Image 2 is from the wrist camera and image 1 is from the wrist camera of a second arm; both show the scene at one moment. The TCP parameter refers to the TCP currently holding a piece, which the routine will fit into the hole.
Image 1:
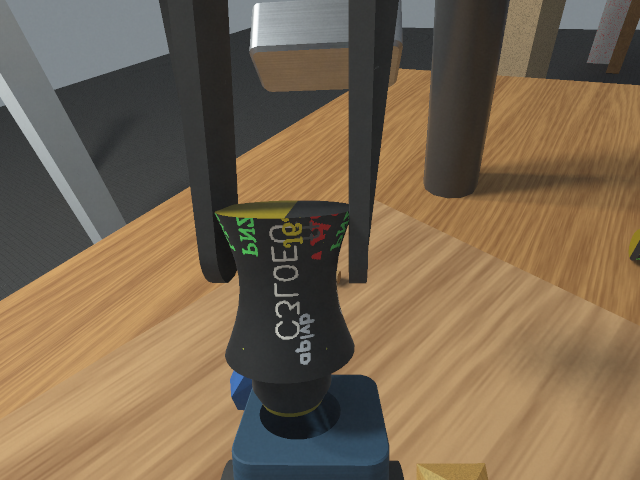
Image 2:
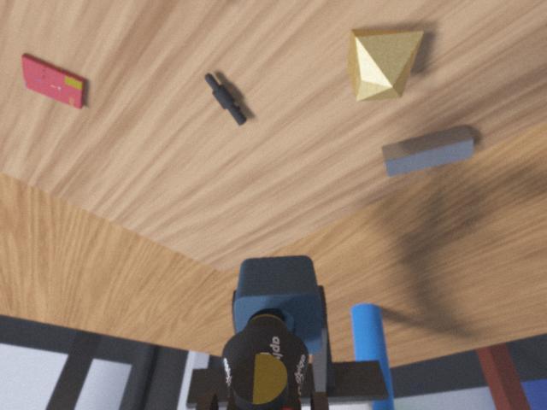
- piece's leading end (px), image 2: [266, 329]
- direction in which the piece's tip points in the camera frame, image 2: [0.00, -0.40, 0.91]
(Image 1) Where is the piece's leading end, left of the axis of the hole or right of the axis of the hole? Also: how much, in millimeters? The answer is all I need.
left, 1.7 mm
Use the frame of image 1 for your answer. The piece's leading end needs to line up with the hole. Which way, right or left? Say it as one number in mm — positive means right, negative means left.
1.7
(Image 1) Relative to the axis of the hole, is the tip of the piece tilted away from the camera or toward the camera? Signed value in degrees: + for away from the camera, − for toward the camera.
0
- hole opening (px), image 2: [271, 327]
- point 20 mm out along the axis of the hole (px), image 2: [271, 374]
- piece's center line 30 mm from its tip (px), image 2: [264, 409]
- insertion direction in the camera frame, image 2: [0.00, -0.40, 0.91]
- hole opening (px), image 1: [300, 409]
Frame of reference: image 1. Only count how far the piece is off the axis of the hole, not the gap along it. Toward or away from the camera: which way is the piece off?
Away from the camera
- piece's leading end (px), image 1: [292, 396]
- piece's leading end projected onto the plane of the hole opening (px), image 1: [292, 405]
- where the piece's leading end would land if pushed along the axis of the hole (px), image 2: [266, 324]
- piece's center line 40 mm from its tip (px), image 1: [286, 231]
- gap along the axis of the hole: 2.3 mm
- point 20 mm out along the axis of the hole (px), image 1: [297, 330]
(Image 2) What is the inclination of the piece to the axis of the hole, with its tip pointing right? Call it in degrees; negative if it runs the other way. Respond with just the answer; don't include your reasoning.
0
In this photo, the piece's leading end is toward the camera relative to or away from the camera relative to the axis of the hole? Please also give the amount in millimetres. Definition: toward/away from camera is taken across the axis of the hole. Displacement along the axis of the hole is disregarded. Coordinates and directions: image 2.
toward, 1.4 mm
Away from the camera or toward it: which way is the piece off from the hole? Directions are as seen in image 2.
toward
